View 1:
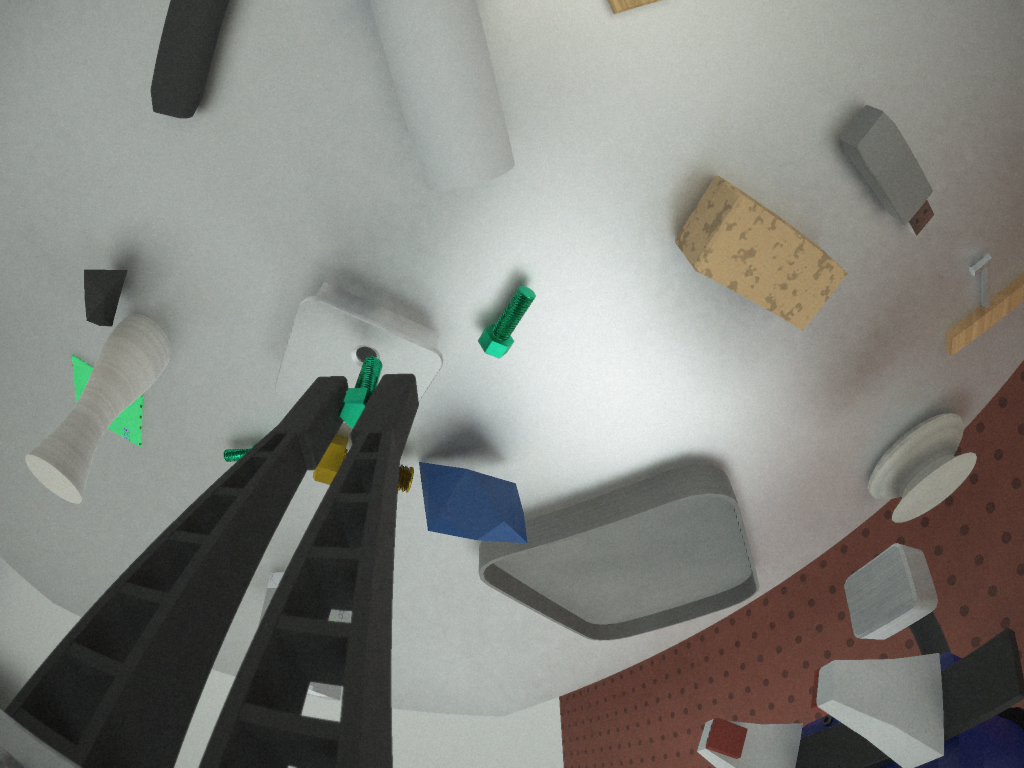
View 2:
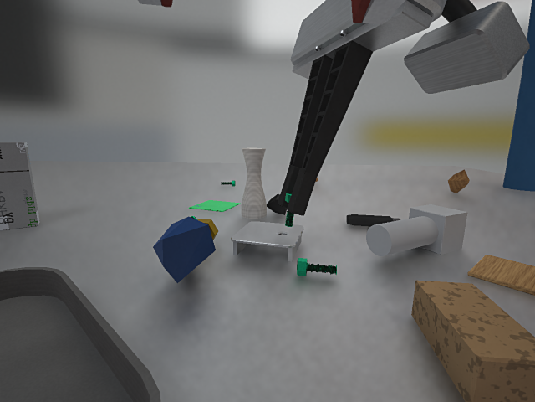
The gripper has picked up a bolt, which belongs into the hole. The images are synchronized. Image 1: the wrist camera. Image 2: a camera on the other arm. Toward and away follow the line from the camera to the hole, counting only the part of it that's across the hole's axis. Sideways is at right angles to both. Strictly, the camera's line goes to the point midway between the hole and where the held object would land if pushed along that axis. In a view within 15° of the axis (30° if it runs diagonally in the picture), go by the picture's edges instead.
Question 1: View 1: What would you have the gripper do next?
Tilt the bolt's rear end 6.8° further from the camera, pivoting on its tip. Move the bolt 2.9 mm to the left and 4.5 mm further from the camera. Then slide it straight in.
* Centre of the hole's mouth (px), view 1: (365, 356)
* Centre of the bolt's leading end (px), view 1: (373, 364)
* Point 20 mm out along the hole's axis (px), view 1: (351, 401)
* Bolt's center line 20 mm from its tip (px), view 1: (359, 406)
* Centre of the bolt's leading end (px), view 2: (288, 225)
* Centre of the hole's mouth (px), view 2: (282, 233)
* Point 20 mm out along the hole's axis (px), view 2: (283, 207)
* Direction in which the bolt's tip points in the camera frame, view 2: [-0.13, 0.97, 0.22]
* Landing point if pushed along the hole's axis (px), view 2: (288, 235)
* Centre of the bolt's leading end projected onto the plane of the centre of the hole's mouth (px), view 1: (377, 349)
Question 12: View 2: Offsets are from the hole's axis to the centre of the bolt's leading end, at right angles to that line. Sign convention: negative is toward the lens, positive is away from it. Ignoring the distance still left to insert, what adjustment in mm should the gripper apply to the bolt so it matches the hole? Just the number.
3.3
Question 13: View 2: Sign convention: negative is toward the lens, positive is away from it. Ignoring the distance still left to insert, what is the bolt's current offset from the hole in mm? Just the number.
-3.3
